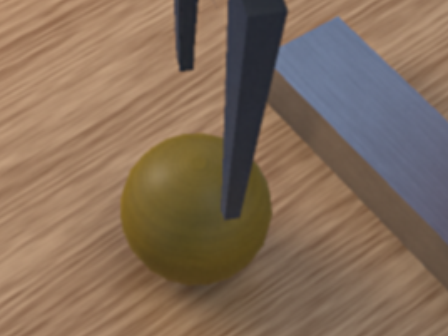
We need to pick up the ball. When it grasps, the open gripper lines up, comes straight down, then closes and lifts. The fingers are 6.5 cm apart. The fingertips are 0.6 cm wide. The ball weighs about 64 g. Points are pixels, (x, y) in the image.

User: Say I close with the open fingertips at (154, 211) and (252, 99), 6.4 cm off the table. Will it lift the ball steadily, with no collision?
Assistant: No.
